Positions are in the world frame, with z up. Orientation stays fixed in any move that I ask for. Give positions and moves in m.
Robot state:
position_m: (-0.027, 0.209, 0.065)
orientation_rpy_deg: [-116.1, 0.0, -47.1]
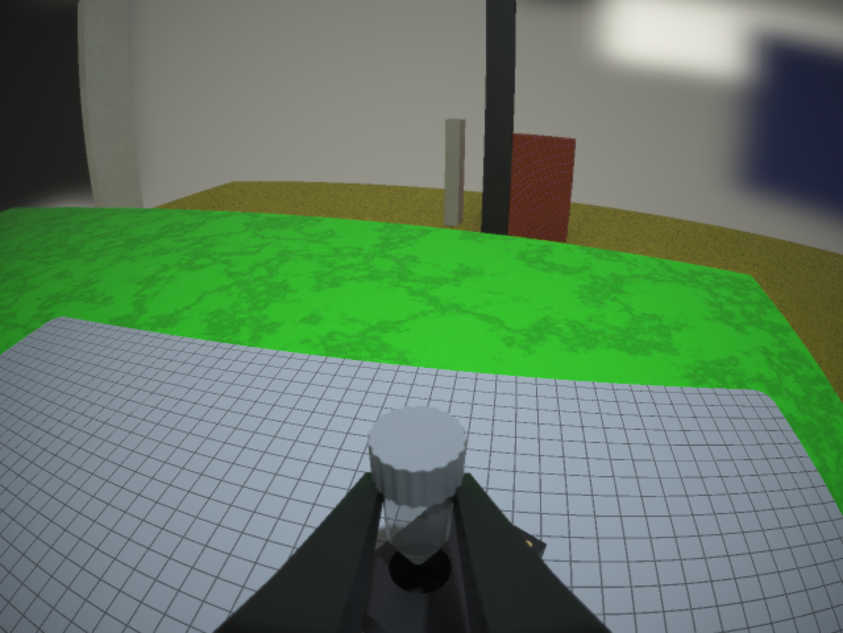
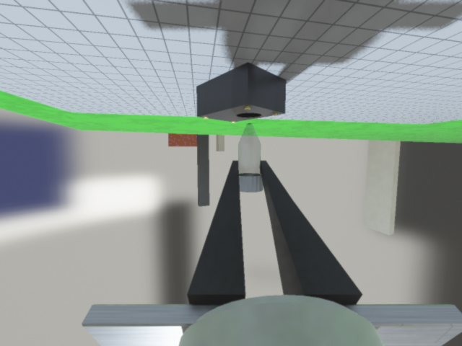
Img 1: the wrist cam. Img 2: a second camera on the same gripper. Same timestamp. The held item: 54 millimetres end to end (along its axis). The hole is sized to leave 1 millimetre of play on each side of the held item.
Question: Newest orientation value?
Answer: [-116.1, 0.0, -47.1]
